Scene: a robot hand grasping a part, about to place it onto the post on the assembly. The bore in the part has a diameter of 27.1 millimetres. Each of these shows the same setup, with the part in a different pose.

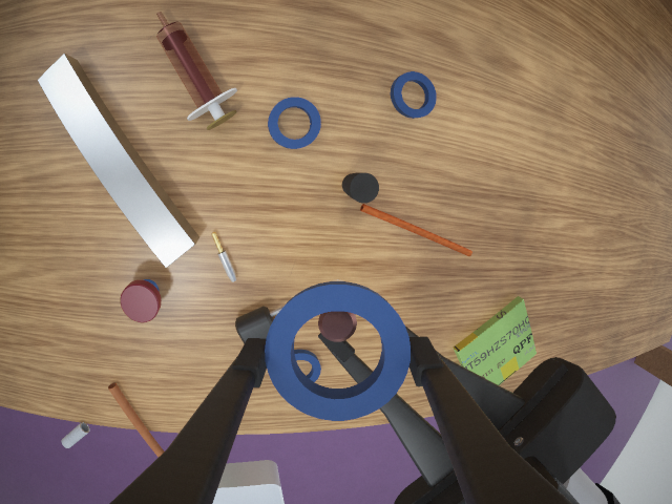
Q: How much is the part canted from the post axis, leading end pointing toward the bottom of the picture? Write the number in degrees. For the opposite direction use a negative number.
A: 0
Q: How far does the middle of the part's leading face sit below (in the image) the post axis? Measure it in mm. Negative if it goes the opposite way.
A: 0.0
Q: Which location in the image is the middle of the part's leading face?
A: [337, 348]
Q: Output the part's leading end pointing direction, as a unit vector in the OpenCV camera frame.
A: [0.00, -0.03, 1.00]

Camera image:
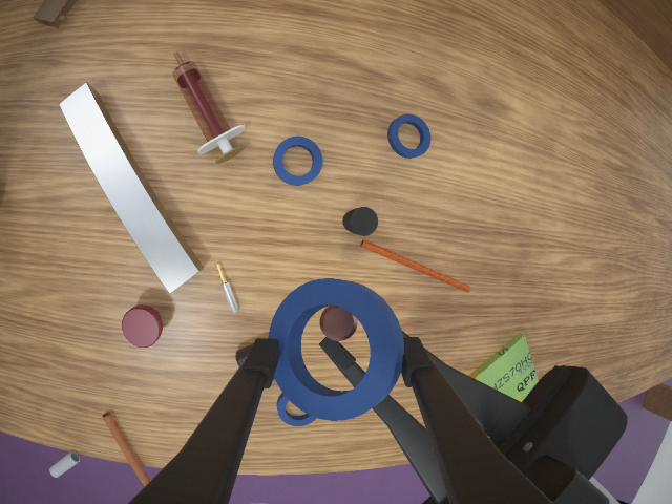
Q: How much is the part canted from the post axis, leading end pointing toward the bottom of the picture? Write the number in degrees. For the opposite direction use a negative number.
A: 0
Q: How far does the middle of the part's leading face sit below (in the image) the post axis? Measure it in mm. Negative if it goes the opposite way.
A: 6.4
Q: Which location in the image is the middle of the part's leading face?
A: [338, 348]
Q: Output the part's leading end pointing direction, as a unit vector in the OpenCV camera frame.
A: [0.45, 0.15, 0.88]

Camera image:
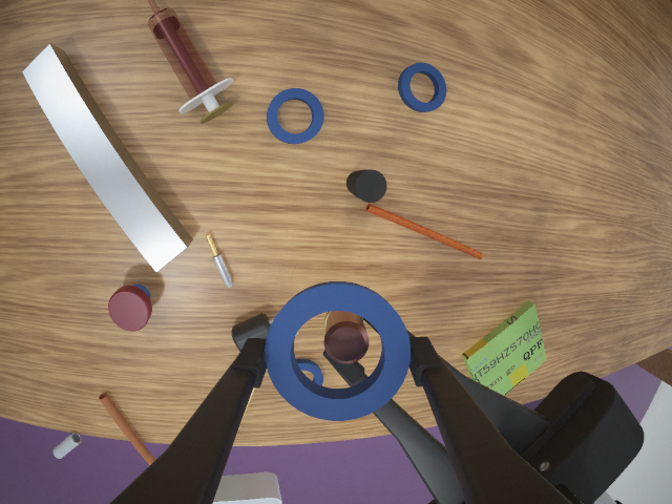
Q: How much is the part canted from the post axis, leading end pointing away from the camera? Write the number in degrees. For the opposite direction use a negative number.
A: 0
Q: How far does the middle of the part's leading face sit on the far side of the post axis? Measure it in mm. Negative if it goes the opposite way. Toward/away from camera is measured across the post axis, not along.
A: -2.0
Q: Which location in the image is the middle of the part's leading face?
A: [337, 348]
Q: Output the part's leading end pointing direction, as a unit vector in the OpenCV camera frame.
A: [0.00, -0.02, 1.00]

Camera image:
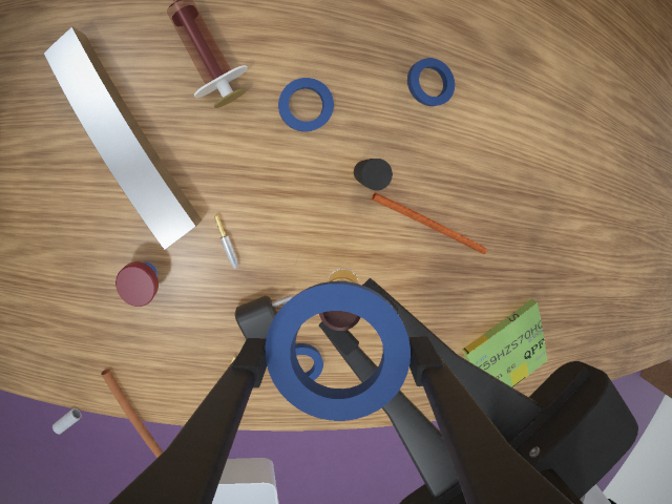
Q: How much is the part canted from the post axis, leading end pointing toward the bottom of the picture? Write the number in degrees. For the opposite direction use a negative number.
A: 0
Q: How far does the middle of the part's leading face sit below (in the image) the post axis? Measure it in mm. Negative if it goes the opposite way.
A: 8.6
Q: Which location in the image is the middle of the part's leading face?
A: [338, 348]
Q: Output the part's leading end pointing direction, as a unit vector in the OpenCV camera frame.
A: [0.08, -0.02, 1.00]

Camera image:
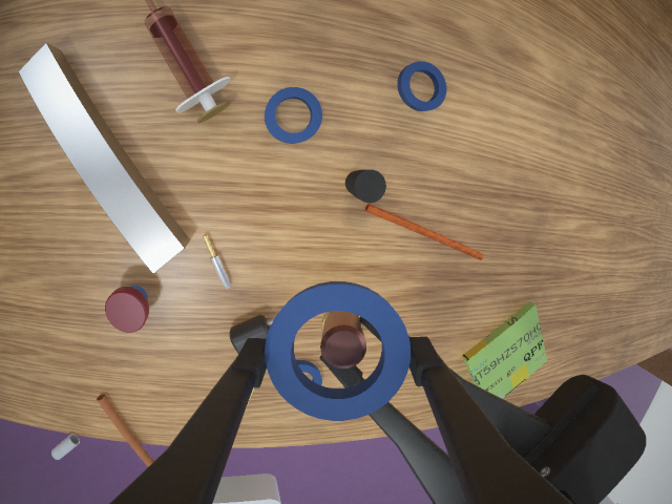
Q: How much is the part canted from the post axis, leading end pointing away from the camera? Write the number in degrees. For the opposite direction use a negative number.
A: 0
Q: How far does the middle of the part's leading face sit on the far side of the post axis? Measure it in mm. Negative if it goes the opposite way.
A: -2.6
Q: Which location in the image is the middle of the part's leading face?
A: [337, 348]
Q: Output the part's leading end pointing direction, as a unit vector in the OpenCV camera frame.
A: [0.01, -0.03, 1.00]

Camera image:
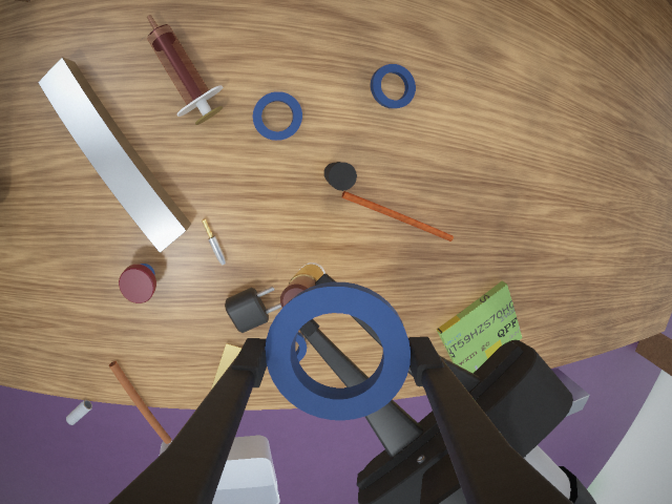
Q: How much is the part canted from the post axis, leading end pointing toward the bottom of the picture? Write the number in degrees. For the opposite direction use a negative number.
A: 0
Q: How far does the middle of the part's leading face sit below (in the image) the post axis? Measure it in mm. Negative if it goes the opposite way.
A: 3.5
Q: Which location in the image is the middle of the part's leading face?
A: [338, 348]
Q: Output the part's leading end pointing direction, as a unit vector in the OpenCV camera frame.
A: [0.09, -0.08, 0.99]

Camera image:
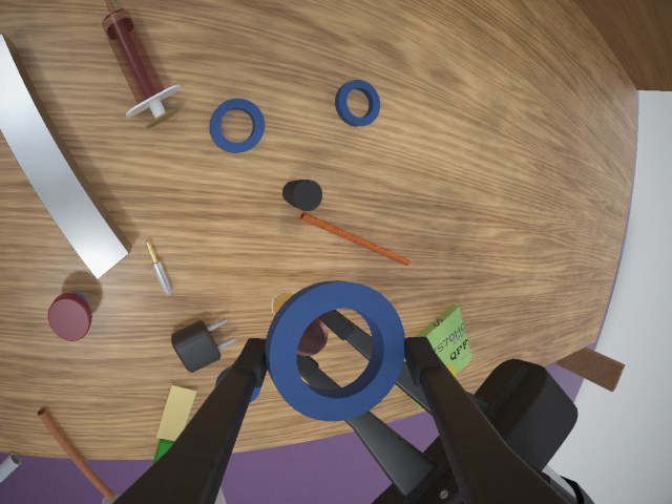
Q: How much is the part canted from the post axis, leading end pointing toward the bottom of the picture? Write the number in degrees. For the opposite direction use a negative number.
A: 2
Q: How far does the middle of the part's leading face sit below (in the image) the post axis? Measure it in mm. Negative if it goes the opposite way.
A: -1.3
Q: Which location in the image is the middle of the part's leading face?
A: [333, 348]
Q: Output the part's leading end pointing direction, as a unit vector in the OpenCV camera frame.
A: [-0.35, 0.04, 0.94]

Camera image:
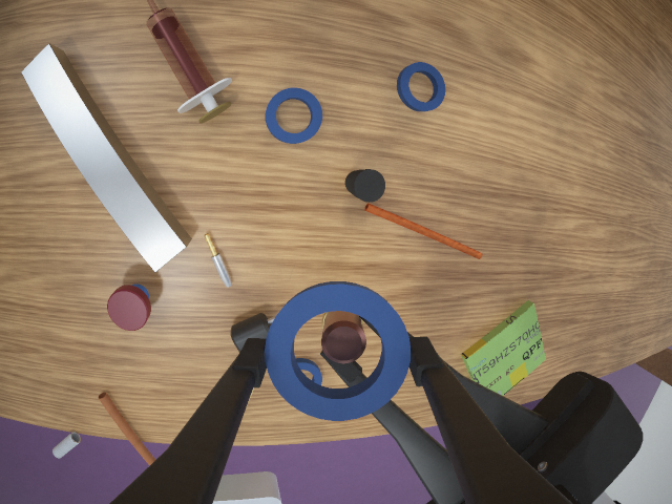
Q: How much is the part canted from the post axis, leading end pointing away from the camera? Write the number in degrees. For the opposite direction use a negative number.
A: 0
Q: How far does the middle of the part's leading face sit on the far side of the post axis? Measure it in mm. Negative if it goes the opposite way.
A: -1.8
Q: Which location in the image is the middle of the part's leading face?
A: [337, 348]
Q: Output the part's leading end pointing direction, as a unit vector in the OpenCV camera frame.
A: [0.00, -0.03, 1.00]
